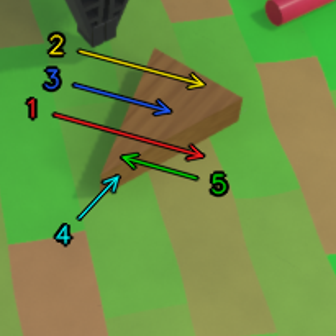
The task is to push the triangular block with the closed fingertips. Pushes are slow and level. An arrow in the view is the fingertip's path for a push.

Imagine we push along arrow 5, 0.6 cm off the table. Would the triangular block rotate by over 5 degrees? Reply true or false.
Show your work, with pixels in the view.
The push goes from (196, 178) to (123, 157).
In the view, it goes mostly left.
The center of mass is at (166, 116). Projected to the push's height, it's at (165, 121).
The push's line passes below the center of mass.
Pushing left, below the center of mass, turns it clockwise.
Answer: true
